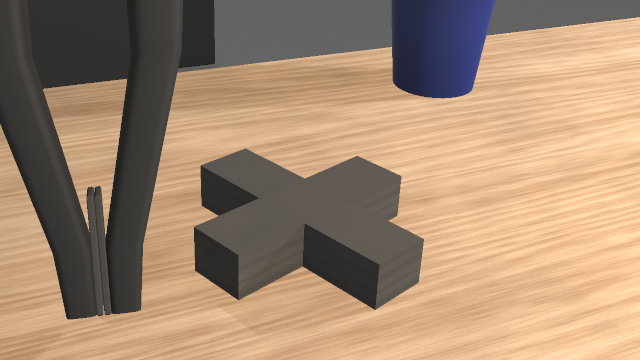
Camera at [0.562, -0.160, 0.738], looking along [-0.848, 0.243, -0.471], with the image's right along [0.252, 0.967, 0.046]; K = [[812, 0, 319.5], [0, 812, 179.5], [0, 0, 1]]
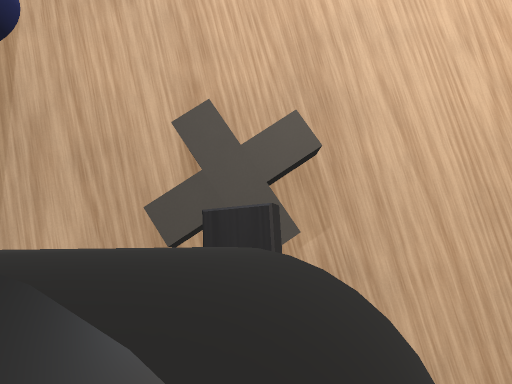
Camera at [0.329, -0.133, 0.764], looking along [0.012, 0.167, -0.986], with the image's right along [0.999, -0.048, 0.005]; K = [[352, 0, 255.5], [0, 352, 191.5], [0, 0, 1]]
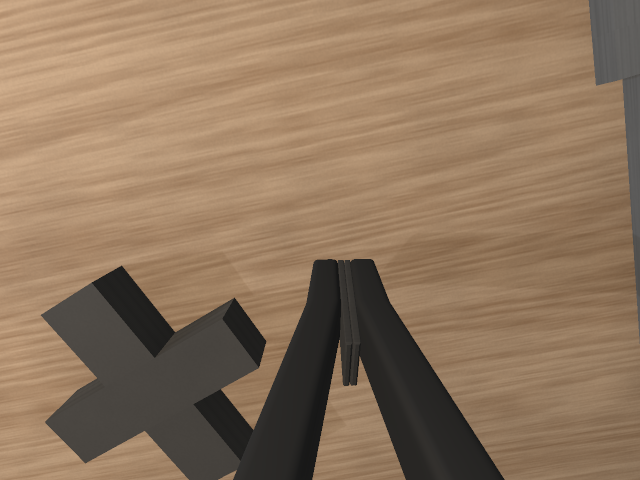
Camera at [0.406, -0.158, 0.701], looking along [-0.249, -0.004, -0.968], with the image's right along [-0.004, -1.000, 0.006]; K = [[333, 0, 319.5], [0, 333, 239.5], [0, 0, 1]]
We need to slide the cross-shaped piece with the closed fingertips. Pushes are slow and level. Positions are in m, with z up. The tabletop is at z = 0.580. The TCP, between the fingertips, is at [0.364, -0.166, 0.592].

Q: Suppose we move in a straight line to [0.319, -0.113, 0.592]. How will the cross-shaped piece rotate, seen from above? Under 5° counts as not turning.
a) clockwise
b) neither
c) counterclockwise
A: a

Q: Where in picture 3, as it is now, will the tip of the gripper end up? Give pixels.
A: [199, 391]

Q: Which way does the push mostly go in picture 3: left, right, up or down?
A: left

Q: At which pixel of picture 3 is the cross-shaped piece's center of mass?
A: [160, 379]

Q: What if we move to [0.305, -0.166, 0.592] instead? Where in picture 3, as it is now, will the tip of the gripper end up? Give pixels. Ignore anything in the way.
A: [341, 421]

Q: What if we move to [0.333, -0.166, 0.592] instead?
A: [342, 356]
